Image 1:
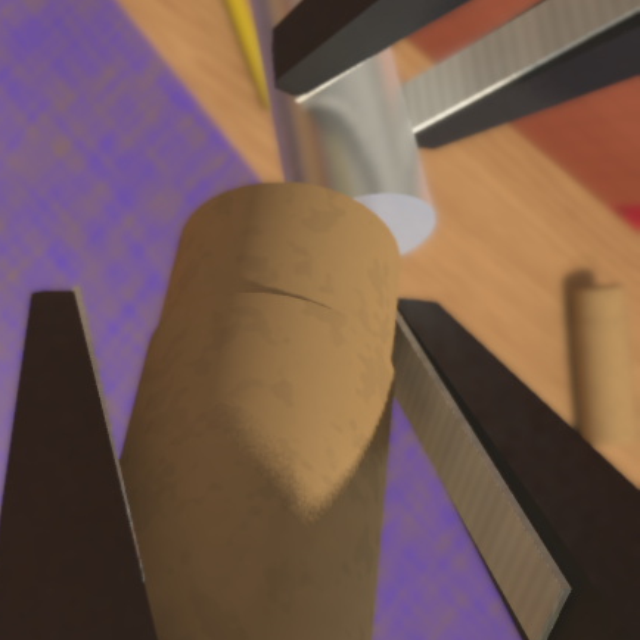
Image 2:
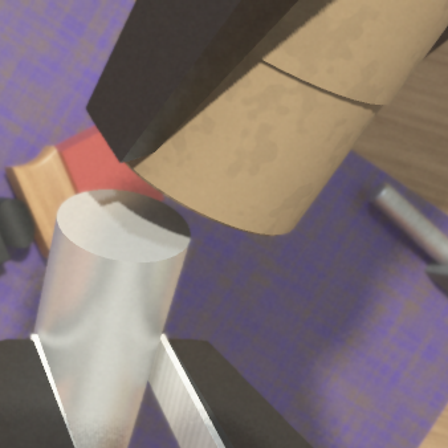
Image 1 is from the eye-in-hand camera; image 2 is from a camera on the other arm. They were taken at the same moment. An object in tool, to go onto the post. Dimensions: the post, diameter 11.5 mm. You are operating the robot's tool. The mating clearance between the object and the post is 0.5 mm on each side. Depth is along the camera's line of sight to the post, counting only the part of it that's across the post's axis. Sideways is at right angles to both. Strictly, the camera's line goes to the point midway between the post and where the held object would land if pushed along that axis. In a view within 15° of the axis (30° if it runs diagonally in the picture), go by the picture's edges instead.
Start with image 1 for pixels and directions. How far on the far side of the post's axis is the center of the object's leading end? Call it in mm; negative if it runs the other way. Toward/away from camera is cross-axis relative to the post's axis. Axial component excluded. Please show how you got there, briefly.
Image 1: leading end at [285, 256], post at [364, 232]
Image 2: leading end at [199, 176], post at [123, 224]
Let g be the gap along the axis, d the offset away from image 1's camera, and s the offset to the right in image 1
s ≈ -6.6 mm
In image 1 it looks 0.5 mm out along the axis: 0.85 g + 0.53 d + 0.02 s = 0.5
In image 2 it looks 5.3 mm across the axis (right is positive): -0.95 d - 0.3 s = 5.3
Solving: g = 2.9 mm, d = -3.5 mm
So: -3.5
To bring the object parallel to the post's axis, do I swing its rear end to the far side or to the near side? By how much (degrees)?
Far side, 13 degrees
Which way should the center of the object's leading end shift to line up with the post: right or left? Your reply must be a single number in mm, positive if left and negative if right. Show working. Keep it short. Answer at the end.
Leading end at [285, 256], post at [364, 232]
Gap along the axis ≈ 2.9 mm
Pushed straight on, it lands at [280, 227]
Its miss has a component of 81.5 px left
Scale that way ≈ 12.34 px/mm
Offset = 81.5 / 12.34 = 6.6 mm
So: -6.6
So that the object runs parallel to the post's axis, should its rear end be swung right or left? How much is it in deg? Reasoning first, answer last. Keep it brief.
Leading end at [285, 256]
30 mm back along its center line: [232, 564]
If it were straight, that would be at [349, 602]
The difference has a component of 101.6 px left
At about 14.63 px/mm, that's 101.6 / 14.63 = 6.9 mm
Its rear end leans asin(6.9 / 30) = 13° that way, so its leading end points right
So: Right, 13 degrees
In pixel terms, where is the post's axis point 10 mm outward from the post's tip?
[387, 332]
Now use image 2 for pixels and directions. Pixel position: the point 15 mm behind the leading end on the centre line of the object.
[302, 15]
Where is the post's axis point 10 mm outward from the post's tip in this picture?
[149, 119]
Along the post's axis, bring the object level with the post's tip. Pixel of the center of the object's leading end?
[190, 205]
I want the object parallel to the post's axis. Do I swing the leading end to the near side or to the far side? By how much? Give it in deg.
Far side, 10 degrees
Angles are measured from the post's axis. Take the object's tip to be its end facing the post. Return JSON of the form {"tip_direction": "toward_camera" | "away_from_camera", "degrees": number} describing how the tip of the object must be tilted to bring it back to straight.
{"tip_direction": "away_from_camera", "degrees": 10}
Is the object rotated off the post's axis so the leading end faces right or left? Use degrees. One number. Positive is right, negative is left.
-16
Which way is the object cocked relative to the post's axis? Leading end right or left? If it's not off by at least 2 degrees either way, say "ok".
Left
